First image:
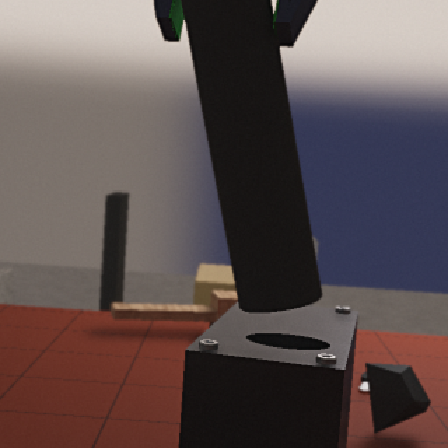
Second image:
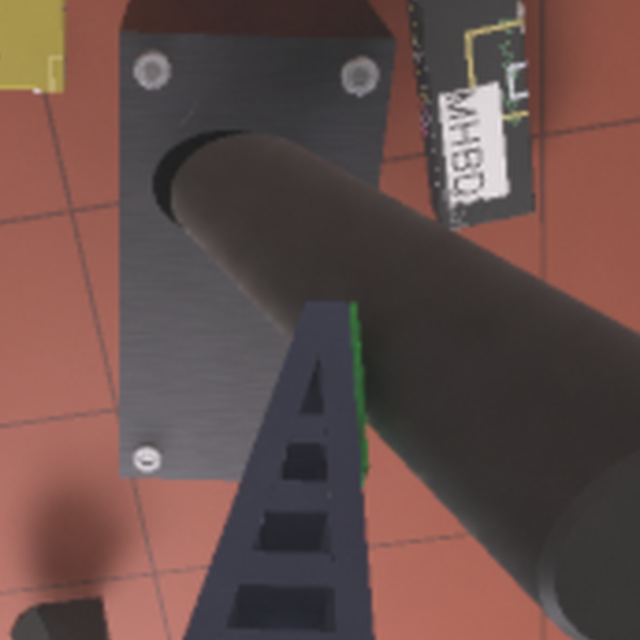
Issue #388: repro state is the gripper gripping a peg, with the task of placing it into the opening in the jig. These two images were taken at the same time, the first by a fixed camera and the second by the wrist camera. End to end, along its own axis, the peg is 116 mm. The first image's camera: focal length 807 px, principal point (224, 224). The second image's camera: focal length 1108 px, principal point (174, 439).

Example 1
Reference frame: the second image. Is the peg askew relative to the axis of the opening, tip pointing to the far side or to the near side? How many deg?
4.6° to the far side

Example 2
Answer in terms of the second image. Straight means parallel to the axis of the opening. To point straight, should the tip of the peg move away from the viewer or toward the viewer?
toward

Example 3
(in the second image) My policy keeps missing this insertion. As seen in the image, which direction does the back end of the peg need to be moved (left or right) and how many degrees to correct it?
Left, 14.4 degrees

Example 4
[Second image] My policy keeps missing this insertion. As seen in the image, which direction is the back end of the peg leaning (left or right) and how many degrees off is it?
Right, 14.4 degrees

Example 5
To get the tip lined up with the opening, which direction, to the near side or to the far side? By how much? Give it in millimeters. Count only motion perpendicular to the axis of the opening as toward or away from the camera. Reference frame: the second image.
3 mm to the far side

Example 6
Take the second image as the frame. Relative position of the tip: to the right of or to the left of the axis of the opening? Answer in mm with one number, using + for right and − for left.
3

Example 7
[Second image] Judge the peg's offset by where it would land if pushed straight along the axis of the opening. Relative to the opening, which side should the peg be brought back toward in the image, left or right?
Left

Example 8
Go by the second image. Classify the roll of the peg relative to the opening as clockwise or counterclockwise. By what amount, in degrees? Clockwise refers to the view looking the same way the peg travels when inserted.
0.0°

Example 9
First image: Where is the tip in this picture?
(281, 303)

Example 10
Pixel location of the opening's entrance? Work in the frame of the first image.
(287, 341)

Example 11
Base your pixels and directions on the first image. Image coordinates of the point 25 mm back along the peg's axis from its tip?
(266, 222)

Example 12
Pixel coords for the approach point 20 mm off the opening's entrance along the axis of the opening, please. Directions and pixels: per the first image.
(293, 276)

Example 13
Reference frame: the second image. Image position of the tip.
(246, 191)

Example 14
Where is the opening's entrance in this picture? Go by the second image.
(227, 186)

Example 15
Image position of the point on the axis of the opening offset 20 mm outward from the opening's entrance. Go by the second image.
(230, 226)

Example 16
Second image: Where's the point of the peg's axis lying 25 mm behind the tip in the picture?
(295, 229)

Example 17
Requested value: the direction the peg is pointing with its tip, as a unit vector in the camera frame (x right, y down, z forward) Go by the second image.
[-0.22, -0.41, 0.89]

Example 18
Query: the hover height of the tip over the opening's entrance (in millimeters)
12

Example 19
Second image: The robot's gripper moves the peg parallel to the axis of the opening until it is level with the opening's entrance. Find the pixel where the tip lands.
(244, 169)

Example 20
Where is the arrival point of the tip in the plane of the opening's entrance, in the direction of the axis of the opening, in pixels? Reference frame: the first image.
(278, 342)
